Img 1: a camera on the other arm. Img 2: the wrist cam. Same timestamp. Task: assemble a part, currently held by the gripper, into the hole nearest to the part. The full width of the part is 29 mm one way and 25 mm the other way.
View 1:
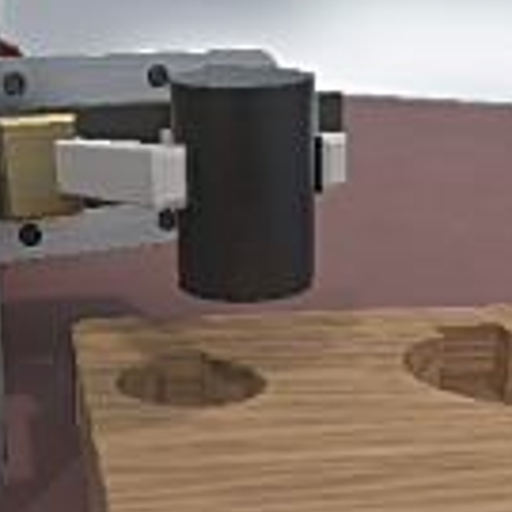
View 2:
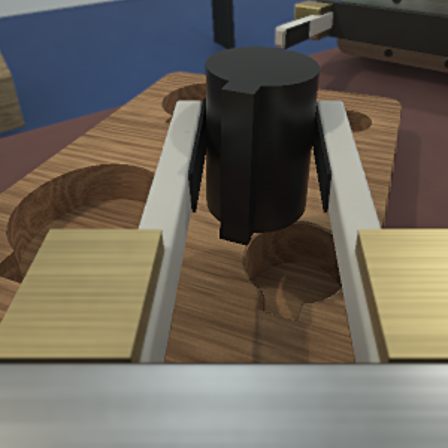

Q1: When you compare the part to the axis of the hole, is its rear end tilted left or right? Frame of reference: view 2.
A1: Right

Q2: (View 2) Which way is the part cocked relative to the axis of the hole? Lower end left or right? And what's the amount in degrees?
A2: Left, 3 degrees

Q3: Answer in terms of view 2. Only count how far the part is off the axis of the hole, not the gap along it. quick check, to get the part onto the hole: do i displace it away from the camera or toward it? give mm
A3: toward the camera, 1 mm

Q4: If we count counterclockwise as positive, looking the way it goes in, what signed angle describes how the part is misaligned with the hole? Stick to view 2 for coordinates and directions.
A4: 2°
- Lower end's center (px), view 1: (245, 281)
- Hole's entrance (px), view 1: (190, 380)
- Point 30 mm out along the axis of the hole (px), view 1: (192, 219)
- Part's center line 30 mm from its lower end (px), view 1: (243, 112)
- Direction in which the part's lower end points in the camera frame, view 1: [0.02, 0.89, 0.46]
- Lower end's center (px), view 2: (256, 198)
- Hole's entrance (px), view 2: (297, 257)
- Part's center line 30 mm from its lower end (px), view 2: (261, 88)
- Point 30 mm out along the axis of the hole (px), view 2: (299, 161)
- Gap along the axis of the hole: 18 mm
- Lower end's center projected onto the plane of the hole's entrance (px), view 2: (257, 253)
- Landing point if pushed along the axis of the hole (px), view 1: (243, 375)
